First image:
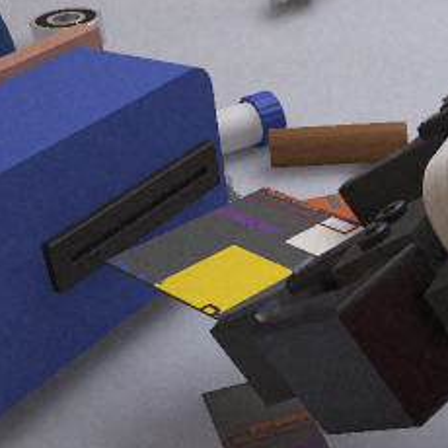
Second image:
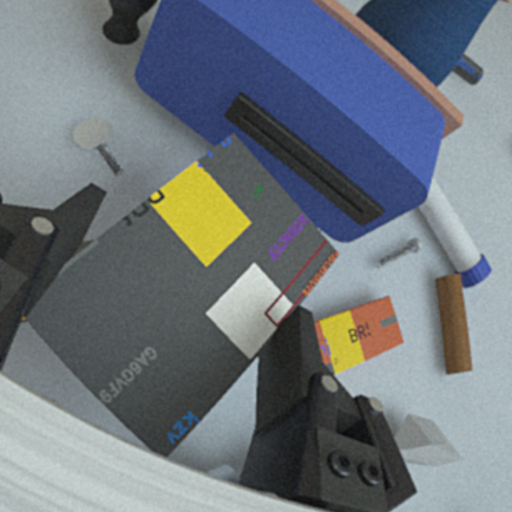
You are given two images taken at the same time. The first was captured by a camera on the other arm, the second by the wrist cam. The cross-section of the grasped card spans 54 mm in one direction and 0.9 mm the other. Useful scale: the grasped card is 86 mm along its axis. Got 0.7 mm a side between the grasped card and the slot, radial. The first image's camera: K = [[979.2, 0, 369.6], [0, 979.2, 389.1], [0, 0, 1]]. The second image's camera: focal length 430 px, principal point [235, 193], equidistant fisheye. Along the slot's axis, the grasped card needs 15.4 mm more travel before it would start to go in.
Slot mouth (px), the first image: [144, 212]
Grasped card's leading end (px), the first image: [190, 222]
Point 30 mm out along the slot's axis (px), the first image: [236, 236]
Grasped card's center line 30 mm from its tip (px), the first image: [272, 258]
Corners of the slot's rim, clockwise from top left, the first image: [70, 256], [206, 166], [207, 173], [72, 264]
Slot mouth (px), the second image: [304, 165]
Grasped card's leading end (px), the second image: [287, 194]
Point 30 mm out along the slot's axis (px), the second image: [267, 227]
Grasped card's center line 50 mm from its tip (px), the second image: [184, 296]
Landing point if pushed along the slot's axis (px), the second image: [304, 164]
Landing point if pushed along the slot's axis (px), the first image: [143, 210]

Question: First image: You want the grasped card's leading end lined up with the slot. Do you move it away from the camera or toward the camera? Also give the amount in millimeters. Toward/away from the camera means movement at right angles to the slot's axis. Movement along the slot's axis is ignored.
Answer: 0 mm

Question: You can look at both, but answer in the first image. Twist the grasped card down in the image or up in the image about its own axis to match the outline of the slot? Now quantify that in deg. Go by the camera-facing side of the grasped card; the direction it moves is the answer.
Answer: Down, 2 degrees

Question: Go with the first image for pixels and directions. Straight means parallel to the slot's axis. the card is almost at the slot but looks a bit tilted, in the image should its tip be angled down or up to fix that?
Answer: its tip should be angled down.

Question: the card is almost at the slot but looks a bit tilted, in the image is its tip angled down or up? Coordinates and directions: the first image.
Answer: its tip is angled up.

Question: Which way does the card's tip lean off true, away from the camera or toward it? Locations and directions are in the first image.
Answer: Away

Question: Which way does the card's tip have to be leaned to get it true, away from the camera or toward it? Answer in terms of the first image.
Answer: Toward

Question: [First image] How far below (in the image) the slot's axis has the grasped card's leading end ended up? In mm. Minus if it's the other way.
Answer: 0

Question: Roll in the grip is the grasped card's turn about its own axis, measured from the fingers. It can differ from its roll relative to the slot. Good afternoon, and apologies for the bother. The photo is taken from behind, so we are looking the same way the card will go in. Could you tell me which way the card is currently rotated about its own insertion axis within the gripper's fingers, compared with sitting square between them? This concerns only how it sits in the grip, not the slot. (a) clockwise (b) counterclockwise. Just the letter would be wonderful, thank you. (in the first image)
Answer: a

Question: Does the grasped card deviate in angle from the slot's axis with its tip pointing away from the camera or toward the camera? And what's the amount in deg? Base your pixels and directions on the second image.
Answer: Away, 2 degrees
